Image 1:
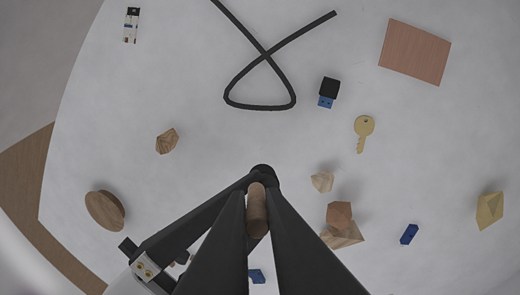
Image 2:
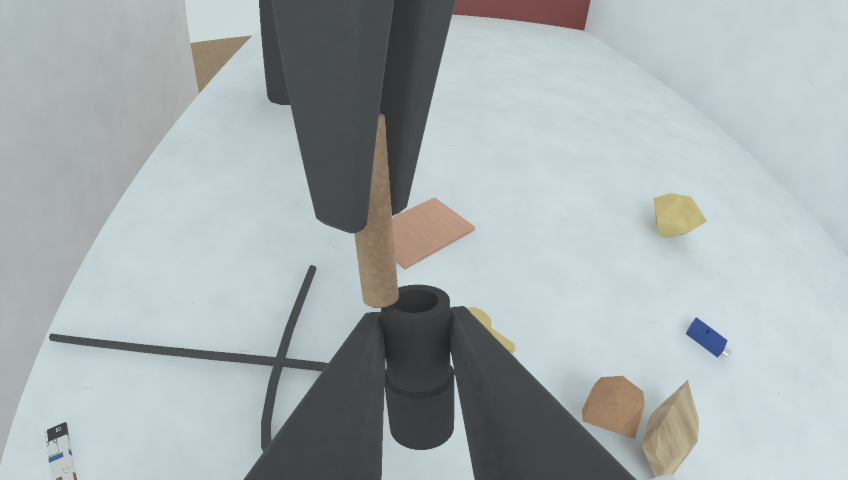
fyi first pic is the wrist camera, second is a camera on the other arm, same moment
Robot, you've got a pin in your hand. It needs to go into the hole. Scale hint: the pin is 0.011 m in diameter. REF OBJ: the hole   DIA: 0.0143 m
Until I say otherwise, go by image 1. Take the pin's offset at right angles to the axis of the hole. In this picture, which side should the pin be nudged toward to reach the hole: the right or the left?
It should be nudged toward the right.
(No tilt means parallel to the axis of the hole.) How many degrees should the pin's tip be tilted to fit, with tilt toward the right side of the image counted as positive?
-2°
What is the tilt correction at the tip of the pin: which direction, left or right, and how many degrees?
Left, 2°
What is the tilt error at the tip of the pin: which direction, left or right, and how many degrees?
Right, 2°
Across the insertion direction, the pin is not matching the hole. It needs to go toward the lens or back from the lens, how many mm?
Back from the lens, 8.5 mm.
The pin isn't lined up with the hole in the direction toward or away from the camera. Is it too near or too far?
Too near
